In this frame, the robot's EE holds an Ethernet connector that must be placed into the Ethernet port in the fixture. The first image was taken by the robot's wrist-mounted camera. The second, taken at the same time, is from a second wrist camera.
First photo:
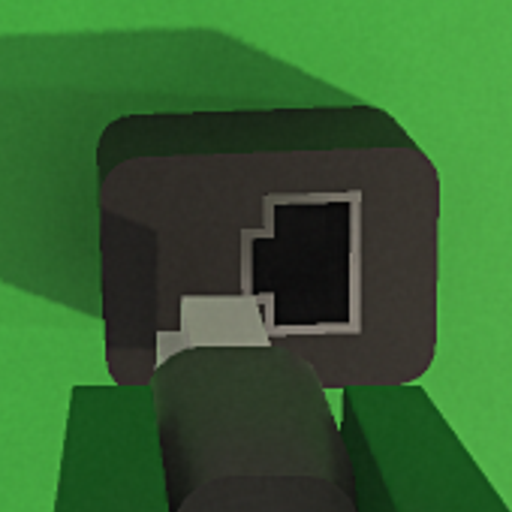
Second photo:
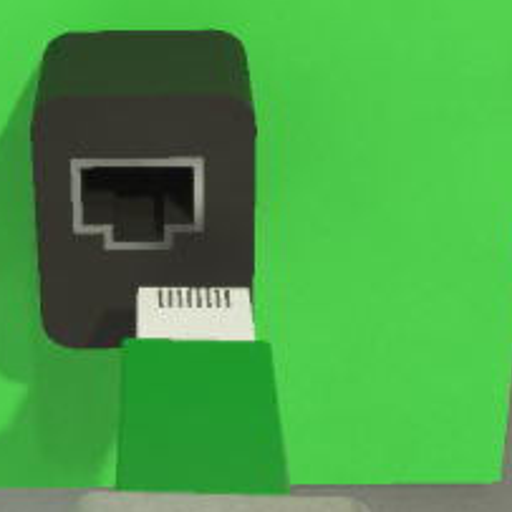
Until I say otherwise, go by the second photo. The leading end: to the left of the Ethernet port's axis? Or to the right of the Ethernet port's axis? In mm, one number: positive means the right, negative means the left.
5.8
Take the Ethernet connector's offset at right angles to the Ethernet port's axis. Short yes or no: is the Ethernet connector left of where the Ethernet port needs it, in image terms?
No
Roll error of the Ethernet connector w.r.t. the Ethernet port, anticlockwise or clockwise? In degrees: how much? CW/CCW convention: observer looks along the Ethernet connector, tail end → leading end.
2° clockwise
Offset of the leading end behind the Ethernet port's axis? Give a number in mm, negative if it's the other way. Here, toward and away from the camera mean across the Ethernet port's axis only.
10.0
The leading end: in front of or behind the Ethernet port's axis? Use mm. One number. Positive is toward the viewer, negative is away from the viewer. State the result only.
-10.0
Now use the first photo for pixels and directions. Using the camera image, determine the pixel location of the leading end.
(215, 355)
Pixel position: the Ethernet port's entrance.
(312, 264)
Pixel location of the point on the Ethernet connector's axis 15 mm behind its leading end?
(232, 425)
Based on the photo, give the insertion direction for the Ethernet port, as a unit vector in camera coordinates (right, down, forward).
[-0.02, -0.27, 0.96]
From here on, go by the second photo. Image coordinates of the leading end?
(192, 313)
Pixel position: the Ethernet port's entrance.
(137, 195)
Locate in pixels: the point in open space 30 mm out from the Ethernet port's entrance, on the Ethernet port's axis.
(133, 359)
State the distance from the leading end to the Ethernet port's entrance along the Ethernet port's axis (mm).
7.9
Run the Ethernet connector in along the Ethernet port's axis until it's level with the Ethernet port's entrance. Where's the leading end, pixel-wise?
(190, 273)
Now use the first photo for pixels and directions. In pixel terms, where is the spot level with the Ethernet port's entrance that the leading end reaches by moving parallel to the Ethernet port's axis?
(208, 324)
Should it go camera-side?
Yes.
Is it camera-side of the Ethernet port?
No.
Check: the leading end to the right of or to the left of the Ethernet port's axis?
left
